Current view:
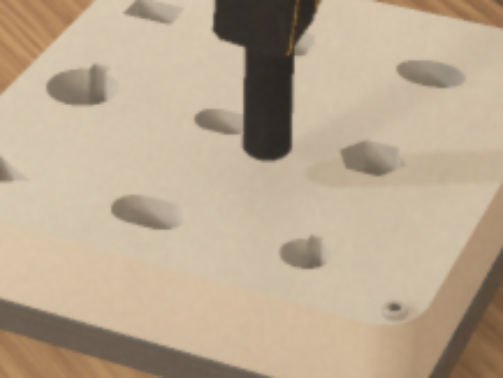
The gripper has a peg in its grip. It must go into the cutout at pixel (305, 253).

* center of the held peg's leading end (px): (267, 150)
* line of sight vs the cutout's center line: 56°
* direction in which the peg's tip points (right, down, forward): [0.02, 0.92, 0.38]
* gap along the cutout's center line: 6.8 mm
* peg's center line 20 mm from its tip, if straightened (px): (269, 72)
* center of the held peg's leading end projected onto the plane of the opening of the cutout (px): (266, 176)
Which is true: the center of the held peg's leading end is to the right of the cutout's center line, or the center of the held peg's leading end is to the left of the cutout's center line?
left
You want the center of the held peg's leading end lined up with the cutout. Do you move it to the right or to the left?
right
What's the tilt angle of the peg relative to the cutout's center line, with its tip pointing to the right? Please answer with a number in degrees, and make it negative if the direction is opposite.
0
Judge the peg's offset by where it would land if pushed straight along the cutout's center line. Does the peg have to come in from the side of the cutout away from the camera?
Yes
